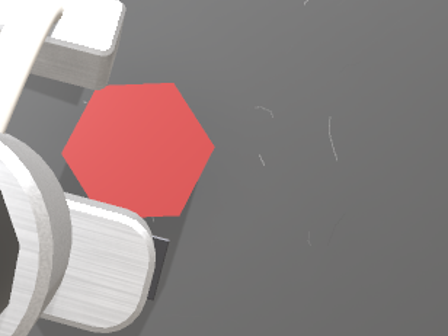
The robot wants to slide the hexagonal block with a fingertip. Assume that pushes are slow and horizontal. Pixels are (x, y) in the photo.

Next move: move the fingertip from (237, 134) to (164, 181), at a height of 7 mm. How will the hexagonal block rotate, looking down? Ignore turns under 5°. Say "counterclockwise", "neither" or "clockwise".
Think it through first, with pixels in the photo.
In the photo, it goes mostly left.
The center of mass is at (138, 151).
The push's line passes below the center of mass.
Pushing left, below the center of mass, turns it clockwise.
Answer: clockwise
